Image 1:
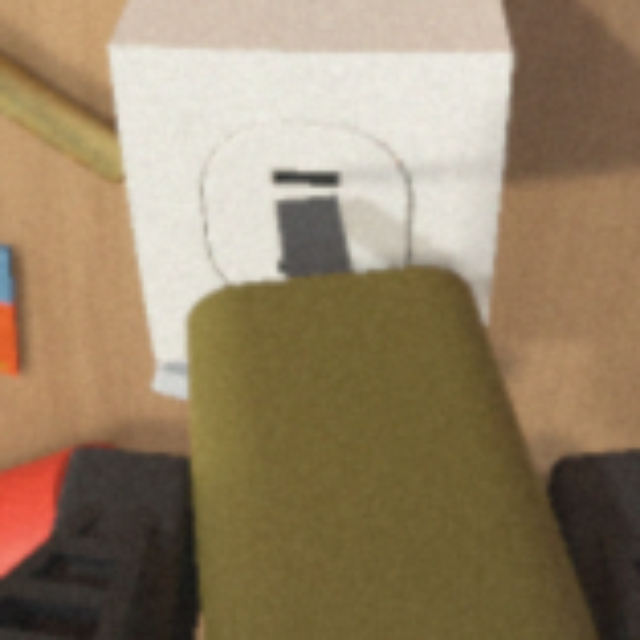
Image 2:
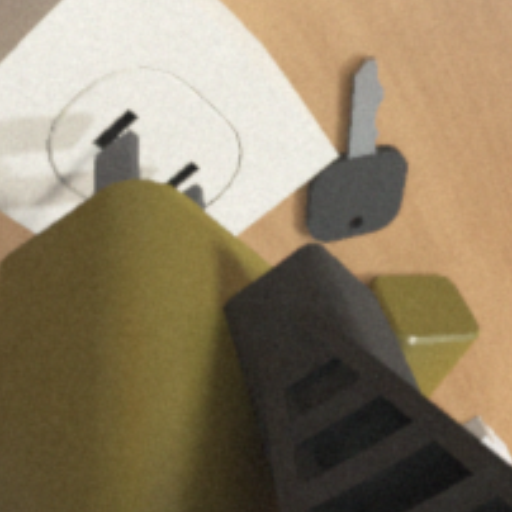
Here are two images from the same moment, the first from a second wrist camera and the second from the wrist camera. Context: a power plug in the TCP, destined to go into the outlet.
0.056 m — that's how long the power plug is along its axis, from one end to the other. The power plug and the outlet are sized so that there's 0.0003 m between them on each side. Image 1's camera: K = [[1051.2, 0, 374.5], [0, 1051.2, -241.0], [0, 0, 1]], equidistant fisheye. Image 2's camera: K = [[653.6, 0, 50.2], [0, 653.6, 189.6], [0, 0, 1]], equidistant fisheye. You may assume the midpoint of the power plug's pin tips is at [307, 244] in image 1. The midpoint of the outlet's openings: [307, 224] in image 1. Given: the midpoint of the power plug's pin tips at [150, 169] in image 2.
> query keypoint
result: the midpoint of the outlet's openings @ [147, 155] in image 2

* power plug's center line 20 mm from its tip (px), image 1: [334, 391]
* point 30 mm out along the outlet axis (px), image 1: [289, 446]
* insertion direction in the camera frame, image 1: [0.00, -0.27, 0.96]
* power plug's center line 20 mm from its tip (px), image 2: [155, 293]
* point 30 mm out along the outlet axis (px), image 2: [197, 329]
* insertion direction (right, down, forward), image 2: [-0.06, -0.62, 0.78]
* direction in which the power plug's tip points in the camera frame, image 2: [0.08, -0.70, 0.71]
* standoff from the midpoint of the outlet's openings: 3 mm
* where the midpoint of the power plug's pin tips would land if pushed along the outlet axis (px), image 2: [146, 155]
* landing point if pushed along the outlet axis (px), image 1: [309, 225]
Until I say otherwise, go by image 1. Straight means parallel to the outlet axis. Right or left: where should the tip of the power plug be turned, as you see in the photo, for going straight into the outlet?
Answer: right
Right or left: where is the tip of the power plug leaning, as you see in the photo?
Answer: left
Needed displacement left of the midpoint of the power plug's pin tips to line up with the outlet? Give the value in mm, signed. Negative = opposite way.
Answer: 0
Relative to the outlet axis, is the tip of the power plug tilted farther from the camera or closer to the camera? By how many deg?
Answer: 1 degree closer
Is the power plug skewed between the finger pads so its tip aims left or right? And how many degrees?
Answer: 10 degrees left
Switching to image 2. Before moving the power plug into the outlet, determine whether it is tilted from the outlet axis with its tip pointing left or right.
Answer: right
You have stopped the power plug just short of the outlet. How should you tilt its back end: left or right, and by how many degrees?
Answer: Right, 9°
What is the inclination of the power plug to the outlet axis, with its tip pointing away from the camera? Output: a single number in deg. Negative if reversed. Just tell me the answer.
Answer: -3
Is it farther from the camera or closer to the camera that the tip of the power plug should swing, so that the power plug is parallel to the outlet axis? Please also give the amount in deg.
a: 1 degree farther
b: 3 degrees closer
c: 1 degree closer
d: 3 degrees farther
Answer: d
